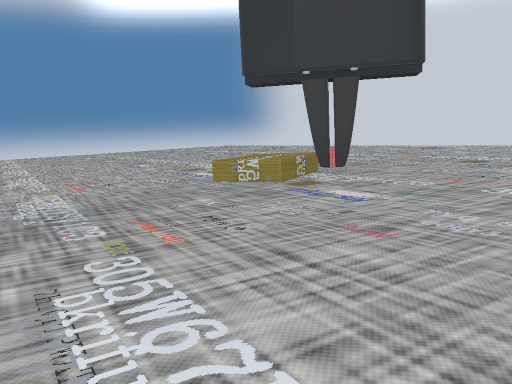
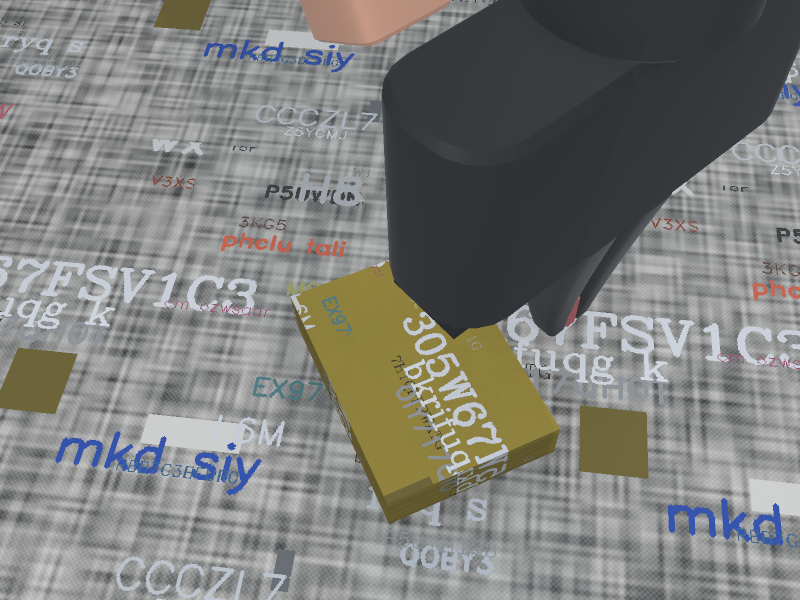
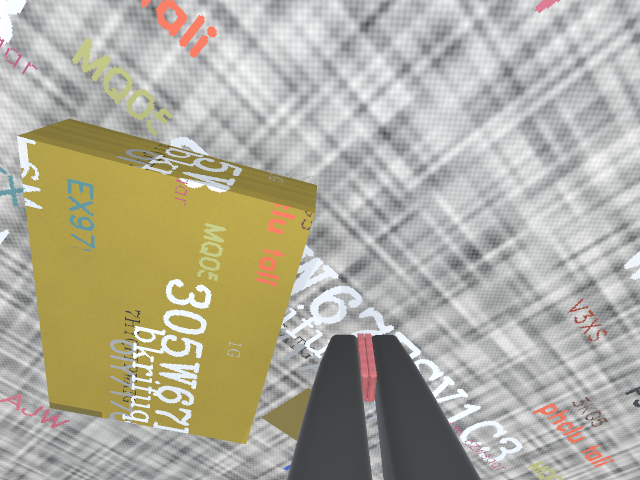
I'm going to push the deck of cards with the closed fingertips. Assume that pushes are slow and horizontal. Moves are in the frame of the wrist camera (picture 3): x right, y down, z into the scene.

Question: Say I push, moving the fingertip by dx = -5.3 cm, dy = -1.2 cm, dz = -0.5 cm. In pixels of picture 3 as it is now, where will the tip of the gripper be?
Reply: [172, 306]

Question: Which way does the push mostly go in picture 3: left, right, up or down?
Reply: left

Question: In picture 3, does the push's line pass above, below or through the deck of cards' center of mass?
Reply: Through it

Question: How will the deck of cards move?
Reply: It slides along with almost no turn.
